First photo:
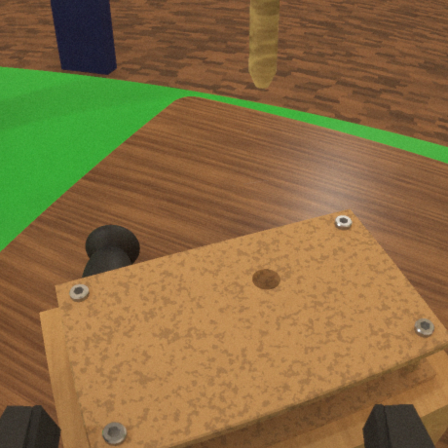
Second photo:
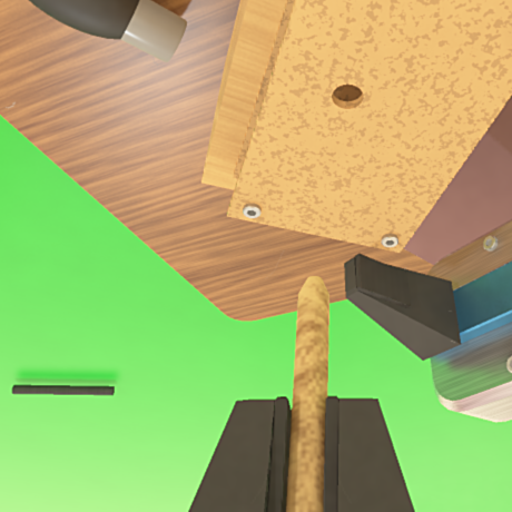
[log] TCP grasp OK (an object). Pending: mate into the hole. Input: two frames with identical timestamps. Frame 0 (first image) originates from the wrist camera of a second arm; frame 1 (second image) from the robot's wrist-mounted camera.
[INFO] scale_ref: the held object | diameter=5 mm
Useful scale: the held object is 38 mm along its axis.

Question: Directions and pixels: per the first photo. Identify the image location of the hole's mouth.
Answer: (266, 279)
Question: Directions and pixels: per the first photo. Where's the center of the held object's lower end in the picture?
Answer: (262, 85)
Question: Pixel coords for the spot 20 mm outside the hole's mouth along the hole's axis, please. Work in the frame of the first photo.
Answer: (270, 213)
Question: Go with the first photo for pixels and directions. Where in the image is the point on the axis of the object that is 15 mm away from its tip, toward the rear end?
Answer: (264, 8)
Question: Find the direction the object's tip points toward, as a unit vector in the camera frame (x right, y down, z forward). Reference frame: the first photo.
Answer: [0.00, 0.70, 0.71]
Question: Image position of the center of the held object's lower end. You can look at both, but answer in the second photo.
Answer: (314, 280)
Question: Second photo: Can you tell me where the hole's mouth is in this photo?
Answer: (347, 96)
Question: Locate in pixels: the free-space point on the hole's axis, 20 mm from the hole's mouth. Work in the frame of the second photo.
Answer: (347, 165)
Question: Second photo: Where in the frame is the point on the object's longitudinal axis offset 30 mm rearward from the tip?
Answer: (307, 473)
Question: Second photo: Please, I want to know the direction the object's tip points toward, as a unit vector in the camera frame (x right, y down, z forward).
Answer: [0.00, -0.77, 0.64]
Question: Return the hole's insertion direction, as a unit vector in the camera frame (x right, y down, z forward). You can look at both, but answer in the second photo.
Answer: [0.00, -0.77, 0.64]
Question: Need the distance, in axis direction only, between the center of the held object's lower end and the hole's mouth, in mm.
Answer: 47 mm
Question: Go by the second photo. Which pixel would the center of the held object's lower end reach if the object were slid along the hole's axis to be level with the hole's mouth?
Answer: (321, 92)
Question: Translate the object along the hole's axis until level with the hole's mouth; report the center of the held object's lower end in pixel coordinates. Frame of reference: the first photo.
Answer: (254, 264)
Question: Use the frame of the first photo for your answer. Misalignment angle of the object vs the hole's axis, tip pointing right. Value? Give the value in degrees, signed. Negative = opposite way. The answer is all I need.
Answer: 0
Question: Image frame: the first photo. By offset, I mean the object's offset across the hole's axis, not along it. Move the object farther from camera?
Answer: No
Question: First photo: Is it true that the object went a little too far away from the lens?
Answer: Yes
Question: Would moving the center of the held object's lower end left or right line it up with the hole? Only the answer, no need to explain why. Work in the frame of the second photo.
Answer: Right
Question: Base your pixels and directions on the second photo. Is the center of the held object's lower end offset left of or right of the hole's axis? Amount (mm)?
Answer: Left, 5 mm
